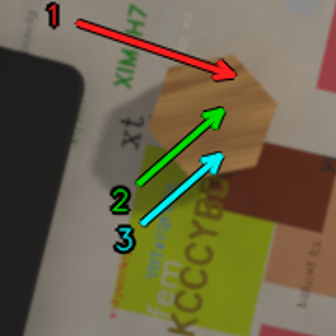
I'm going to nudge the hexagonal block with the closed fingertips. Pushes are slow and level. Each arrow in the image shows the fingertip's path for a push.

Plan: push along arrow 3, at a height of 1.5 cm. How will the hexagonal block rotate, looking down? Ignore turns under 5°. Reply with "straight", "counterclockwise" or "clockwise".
counterclockwise
